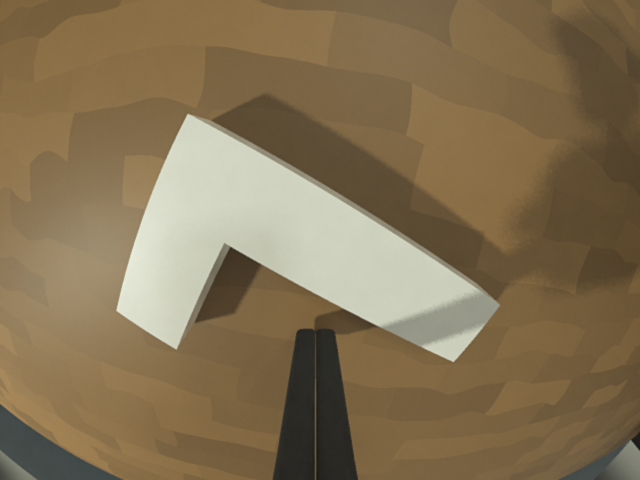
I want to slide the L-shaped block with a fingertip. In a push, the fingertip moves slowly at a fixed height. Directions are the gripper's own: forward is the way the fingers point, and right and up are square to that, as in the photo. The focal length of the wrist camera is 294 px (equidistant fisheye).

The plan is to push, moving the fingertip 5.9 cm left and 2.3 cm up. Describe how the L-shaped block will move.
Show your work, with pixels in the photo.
The push goes from (315, 336) to (146, 270).
In the photo, it goes mostly left.
The center of mass is at (287, 255). Projected to the push's height, it's at (289, 251).
The push's line passes below the center of mass.
Pushing left, below the center of mass, turns it clockwise.
Answer: It slides, and turns clockwise by about 25° (seen from above).
